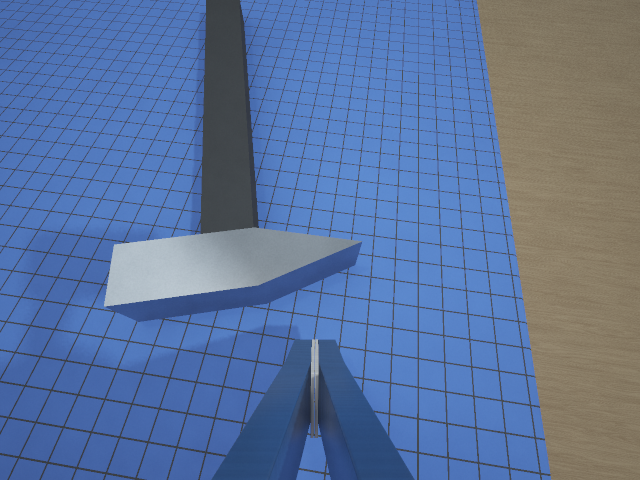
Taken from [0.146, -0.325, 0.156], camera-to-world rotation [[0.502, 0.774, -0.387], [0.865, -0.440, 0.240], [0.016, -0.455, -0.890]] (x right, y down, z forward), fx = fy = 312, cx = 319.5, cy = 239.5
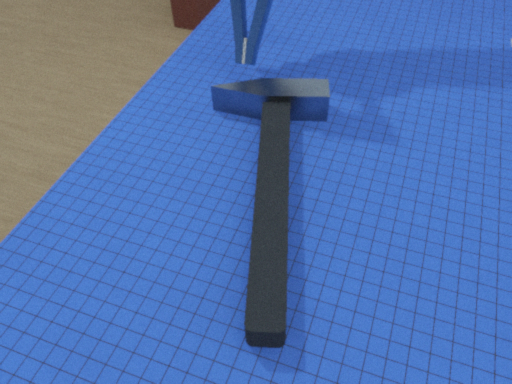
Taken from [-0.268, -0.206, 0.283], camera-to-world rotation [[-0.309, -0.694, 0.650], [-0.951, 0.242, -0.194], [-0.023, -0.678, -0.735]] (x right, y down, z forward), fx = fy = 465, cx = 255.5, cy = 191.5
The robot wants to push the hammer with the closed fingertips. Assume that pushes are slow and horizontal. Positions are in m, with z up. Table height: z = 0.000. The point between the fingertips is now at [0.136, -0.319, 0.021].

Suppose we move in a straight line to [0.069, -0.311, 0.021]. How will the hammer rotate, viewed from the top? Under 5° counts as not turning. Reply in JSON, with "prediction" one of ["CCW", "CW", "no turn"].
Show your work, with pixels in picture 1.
The push goes from [314, 366] to [262, 229].
In picture 1, it goes mostly up.
The center of mass is at [224, 244]. Projected to the push's height, it's at [220, 237].
The push's line passes right of the center of mass.
Pushing up, right of the center of mass, turns it counterclockwise.
Answer: {"prediction": "CCW"}

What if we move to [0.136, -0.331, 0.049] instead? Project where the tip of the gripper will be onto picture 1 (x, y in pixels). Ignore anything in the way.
[283, 378]
